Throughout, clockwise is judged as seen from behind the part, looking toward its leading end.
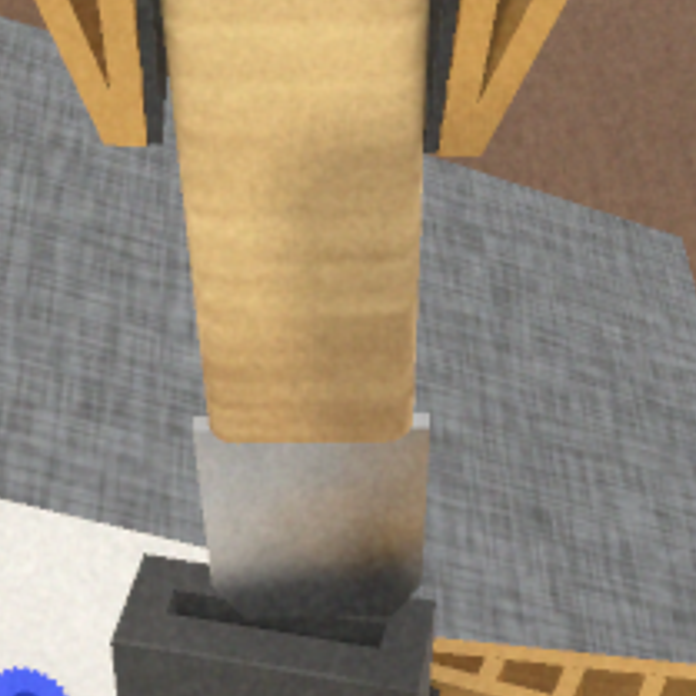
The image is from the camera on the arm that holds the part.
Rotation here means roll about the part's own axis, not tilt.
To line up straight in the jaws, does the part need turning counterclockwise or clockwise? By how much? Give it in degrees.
0°
